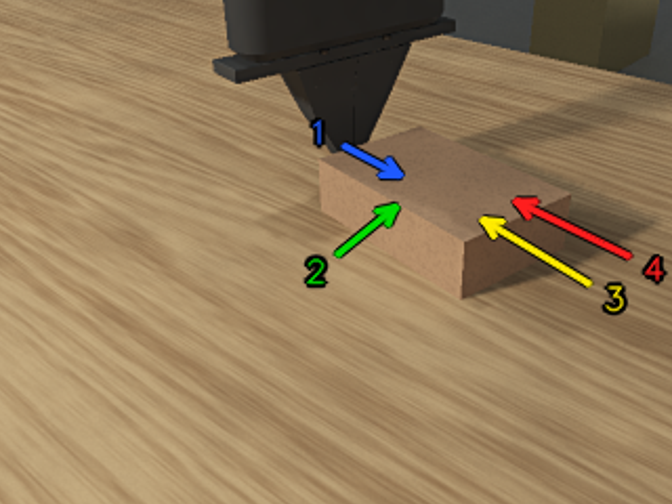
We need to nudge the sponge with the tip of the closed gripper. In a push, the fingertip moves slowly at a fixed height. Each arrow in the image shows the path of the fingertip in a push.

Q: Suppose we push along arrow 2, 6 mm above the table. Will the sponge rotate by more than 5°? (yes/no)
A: yes

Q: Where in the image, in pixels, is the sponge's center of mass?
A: (437, 202)

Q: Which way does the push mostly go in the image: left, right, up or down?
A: right

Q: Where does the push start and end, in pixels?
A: From (338, 254) to (395, 207)
